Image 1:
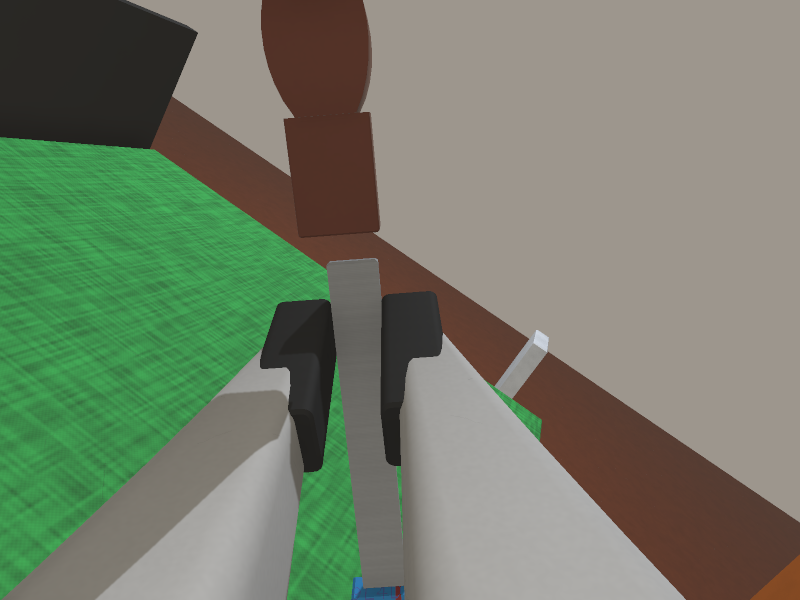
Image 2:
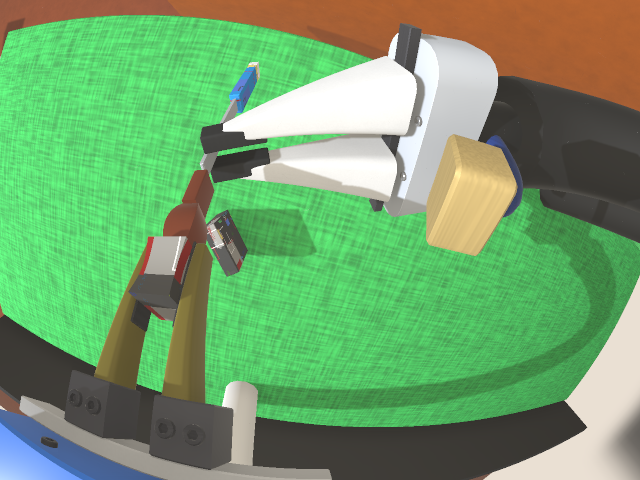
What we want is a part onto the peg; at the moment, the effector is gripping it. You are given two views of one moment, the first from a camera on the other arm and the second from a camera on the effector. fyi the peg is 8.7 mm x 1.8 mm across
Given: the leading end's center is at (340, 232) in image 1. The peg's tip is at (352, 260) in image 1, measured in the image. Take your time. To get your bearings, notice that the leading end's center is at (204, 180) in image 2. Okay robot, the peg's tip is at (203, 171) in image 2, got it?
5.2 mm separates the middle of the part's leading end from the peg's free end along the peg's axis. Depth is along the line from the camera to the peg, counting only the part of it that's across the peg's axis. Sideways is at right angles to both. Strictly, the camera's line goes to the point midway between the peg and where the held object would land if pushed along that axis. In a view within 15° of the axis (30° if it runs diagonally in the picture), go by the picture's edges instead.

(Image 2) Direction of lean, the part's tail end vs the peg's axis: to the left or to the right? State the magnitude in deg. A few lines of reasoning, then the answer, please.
Leading end at (204, 180)
50 mm back along its center line: (171, 281)
If it were straight, that would be at (170, 281)
The difference has a component of 0.1 px to the right
At about 2.85 px/mm, that's 0.1 / 2.85 = 0.0 mm
Its tail end leans asin(0.0 / 50) = 0° that way
Answer: 0°

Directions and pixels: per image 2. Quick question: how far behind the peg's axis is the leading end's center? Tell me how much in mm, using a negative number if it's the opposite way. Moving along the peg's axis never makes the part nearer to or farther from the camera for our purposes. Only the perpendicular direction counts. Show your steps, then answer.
Image 2: leading end at (204, 180), peg at (203, 171)
Image 1: leading end at (340, 232), peg at (352, 260)
Let g be the gap along the axis, d the offset away from image 2's camera, and s the offset to the right in image 2
s ≈ 2.2 mm
In image 2 it looks 3.6 mm out along the axis: 0.69 g + 0.72 d - 0.01 s = 3.6
In image 1 it looks 4.7 mm out along the axis: 0.98 g + 0.13 d - 0.16 s = 4.7
Solving: g = 5.1 mm, d = 0.1 mm
Answer: 0.1
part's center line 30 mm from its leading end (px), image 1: (319, 32)
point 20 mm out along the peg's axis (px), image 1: (339, 137)
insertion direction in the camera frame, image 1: [0.08, 0.96, 0.28]
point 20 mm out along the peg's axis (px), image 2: (190, 203)
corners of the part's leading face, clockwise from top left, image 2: (194, 169), (207, 169), (214, 190), (202, 191)
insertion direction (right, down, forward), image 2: [-0.01, -0.80, 0.59]
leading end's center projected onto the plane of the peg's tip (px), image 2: (207, 173)
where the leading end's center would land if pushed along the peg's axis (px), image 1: (343, 263)
